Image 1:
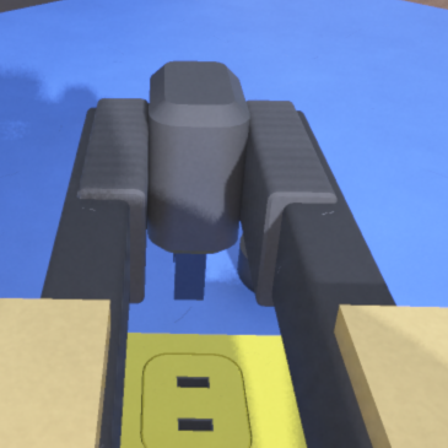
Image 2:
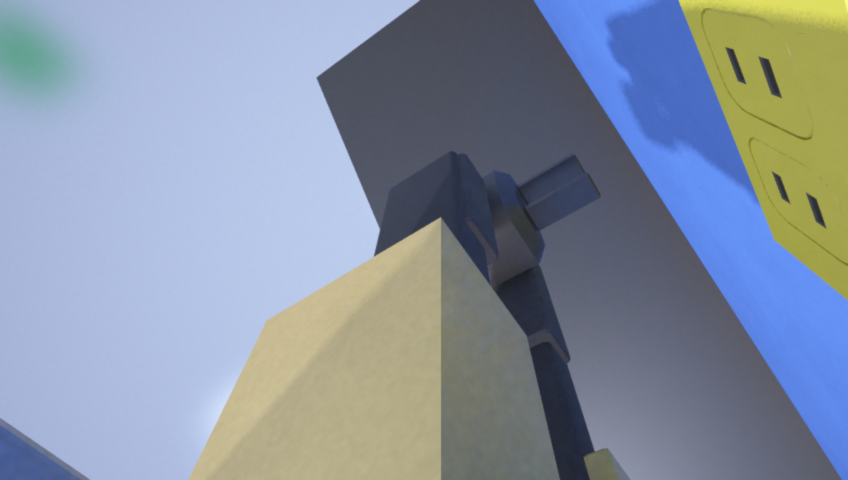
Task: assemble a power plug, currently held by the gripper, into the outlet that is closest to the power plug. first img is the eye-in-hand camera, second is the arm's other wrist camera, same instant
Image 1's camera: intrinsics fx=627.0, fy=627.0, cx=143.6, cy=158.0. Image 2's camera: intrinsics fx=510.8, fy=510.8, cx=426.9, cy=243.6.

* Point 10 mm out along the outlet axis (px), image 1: (196, 373)
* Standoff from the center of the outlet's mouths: 36.3 mm
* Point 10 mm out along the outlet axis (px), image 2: (702, 99)
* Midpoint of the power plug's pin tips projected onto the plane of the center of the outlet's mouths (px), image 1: (181, 393)
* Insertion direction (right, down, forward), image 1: [-0.01, 0.88, 0.48]
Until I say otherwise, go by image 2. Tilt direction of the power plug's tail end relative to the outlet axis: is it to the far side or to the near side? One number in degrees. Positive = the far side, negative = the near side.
0.0
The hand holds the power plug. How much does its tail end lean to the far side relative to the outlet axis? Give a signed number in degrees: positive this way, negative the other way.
0.0
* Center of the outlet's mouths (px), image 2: (752, 71)
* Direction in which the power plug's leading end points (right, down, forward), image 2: [0.83, -0.48, -0.28]
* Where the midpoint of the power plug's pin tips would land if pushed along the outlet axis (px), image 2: (749, 81)
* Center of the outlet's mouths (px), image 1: (194, 402)
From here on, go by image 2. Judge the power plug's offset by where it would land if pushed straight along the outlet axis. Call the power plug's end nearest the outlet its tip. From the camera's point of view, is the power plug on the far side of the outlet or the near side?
The far side
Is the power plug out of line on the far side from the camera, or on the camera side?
On the far side from the camera, 3.6 mm.
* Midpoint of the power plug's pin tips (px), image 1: (187, 279)
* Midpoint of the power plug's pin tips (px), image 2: (587, 173)
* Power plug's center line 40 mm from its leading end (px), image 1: (195, 115)
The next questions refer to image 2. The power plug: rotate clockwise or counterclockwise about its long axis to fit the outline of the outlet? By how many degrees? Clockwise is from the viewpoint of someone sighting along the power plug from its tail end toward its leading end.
0.0 deg
